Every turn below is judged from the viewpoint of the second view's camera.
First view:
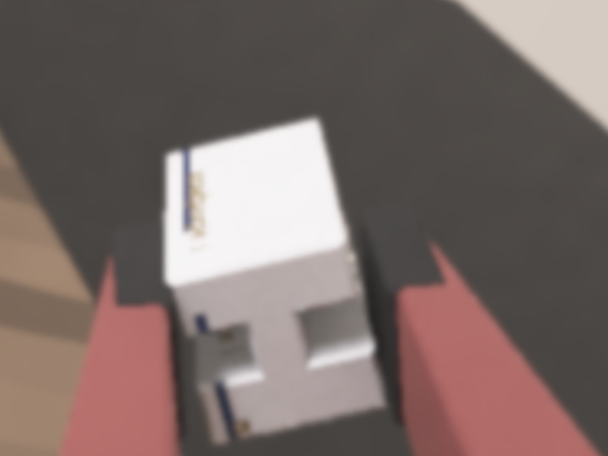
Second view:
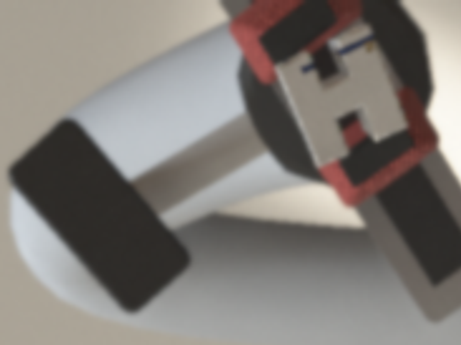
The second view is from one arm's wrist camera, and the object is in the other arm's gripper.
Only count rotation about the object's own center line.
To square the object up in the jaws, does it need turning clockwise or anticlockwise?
Anticlockwise
